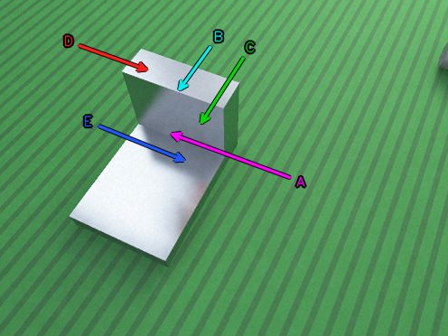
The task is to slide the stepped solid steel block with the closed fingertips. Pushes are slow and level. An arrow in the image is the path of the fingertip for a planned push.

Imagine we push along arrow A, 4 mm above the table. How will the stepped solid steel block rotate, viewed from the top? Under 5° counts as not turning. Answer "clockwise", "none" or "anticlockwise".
anticlockwise
